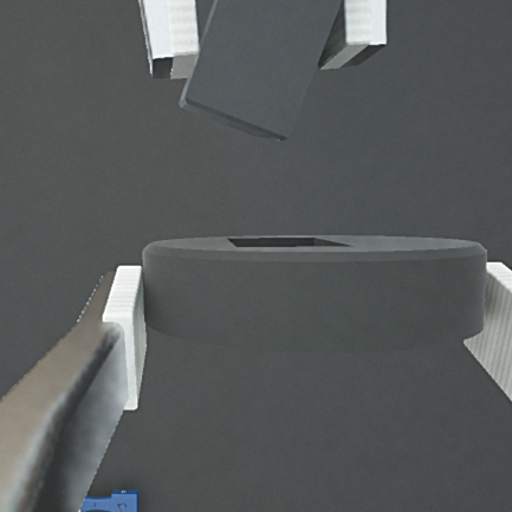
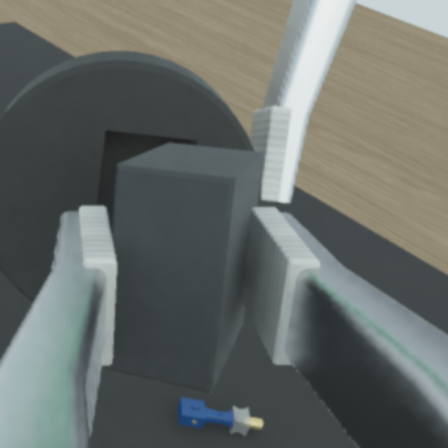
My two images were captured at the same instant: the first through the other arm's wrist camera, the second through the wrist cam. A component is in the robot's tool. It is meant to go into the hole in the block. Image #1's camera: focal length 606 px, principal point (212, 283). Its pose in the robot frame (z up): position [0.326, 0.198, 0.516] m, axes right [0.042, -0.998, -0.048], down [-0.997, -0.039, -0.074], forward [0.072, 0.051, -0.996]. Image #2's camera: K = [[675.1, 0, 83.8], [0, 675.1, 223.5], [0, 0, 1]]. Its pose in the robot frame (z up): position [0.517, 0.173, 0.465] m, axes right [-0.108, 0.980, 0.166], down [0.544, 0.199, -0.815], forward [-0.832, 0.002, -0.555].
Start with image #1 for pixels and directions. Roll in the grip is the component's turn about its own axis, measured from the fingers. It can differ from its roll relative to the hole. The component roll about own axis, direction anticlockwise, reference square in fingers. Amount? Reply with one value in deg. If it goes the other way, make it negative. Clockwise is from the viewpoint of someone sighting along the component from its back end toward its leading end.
-2.3
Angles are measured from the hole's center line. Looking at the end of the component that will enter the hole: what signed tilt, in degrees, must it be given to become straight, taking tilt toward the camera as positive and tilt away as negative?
5.0°
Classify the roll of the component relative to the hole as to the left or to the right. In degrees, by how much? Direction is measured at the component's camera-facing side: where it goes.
4.6° right
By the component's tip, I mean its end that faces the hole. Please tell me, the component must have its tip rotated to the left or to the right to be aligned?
To the right.
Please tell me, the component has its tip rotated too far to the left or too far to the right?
Too far to the left.
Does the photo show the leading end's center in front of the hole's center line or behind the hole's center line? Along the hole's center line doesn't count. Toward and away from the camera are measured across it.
In front
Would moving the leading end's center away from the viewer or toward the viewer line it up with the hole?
Away
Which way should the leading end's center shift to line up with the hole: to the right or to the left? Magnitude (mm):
13.8 mm right
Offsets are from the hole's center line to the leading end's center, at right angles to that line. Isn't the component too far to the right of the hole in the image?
No
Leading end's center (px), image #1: (225, 122)
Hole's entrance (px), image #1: (281, 241)
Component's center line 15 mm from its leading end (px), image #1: (247, 59)
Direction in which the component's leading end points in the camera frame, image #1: [-0.35, 0.91, 0.21]
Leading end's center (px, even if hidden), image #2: (206, 233)
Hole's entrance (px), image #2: (140, 211)
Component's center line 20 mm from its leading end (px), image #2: (188, 254)
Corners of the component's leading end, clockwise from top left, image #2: (173, 146), (259, 155), (240, 319), (159, 303)
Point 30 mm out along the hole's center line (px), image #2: (145, 255)
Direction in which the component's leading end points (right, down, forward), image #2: [0.37, -0.21, 0.90]
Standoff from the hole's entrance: 28.9 mm
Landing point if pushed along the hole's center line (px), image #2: (193, 193)
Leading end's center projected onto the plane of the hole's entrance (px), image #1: (225, 243)
